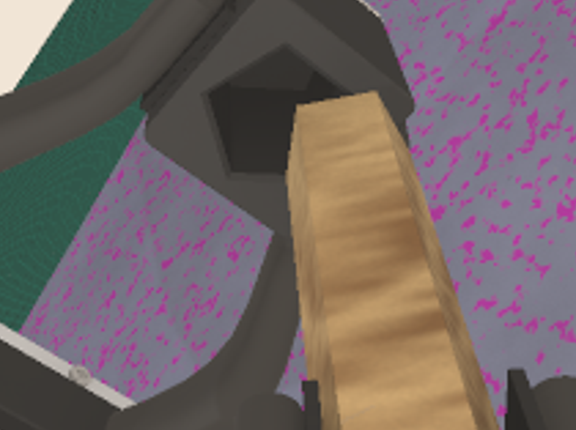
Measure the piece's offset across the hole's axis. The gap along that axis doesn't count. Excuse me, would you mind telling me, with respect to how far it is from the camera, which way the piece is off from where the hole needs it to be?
Too far from the camera

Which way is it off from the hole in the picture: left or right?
Right

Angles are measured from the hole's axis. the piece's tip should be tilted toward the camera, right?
no

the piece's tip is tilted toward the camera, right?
yes

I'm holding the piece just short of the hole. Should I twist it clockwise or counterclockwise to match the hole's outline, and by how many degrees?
Counterclockwise, 21 degrees.

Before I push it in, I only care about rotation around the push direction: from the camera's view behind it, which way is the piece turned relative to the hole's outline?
Clockwise
